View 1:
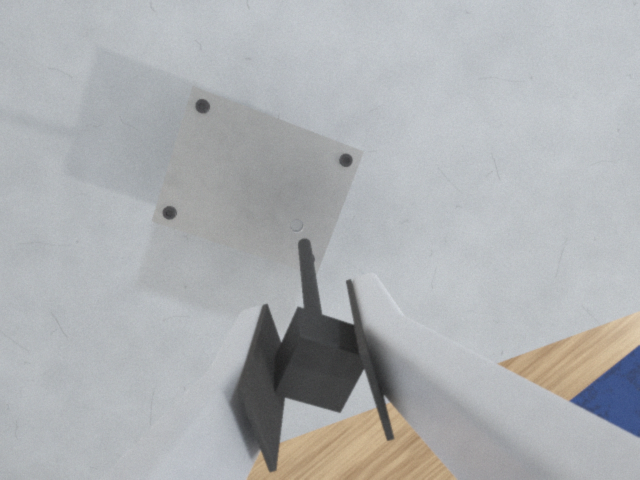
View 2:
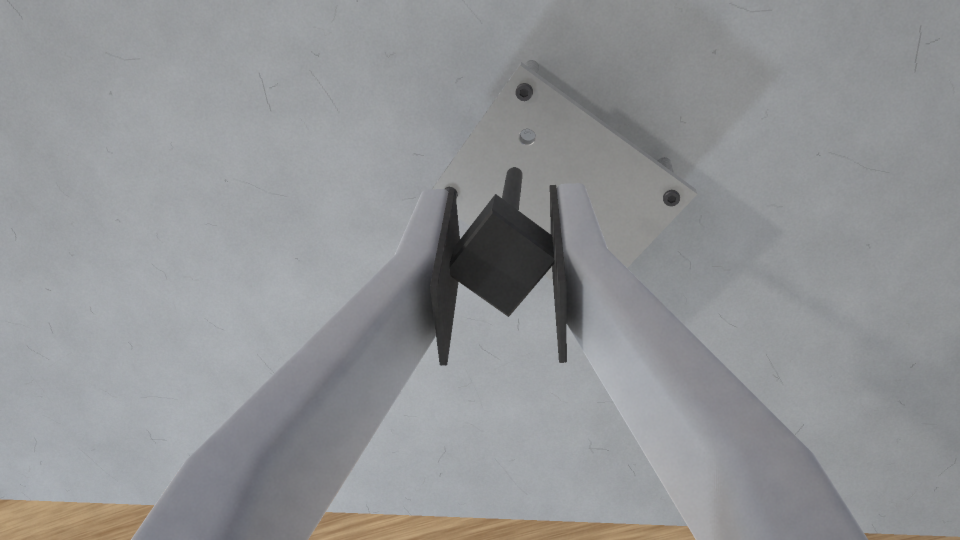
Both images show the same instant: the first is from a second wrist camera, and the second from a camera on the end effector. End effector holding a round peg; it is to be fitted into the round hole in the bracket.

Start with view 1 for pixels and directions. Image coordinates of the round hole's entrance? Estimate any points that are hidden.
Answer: (296, 226)
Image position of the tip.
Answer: (304, 244)
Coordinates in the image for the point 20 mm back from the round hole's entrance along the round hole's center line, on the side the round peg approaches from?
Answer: (299, 238)
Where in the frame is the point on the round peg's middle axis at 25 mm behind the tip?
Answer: (308, 279)
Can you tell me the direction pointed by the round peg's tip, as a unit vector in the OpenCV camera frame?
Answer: [-0.07, -0.38, 0.92]
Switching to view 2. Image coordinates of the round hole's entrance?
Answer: (527, 137)
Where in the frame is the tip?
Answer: (514, 175)
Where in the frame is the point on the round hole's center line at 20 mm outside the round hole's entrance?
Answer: (521, 161)
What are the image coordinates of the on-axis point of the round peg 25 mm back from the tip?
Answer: (510, 201)
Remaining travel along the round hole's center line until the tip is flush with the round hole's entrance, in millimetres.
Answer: 30.4 mm
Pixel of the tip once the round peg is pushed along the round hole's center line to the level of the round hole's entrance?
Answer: (524, 137)
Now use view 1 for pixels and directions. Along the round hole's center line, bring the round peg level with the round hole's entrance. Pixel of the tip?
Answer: (299, 225)
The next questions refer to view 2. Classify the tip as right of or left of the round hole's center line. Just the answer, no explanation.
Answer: Left
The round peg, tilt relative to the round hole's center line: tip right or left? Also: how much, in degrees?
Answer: 1 degree left
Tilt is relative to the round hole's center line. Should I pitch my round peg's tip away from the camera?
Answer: No.
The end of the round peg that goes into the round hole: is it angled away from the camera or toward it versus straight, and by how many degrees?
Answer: Away from the camera, 9°
